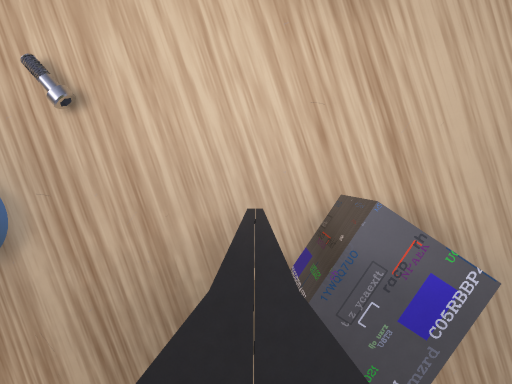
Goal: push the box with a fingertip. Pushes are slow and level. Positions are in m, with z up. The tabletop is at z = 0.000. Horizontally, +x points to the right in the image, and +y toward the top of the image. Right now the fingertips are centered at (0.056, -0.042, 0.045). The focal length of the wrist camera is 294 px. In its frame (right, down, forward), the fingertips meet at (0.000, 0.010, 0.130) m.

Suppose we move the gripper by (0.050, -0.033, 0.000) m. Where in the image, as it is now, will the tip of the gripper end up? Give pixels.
(367, 287)

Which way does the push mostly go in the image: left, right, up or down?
right

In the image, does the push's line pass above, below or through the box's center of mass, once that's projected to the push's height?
Through it

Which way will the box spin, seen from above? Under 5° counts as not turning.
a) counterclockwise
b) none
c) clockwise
b
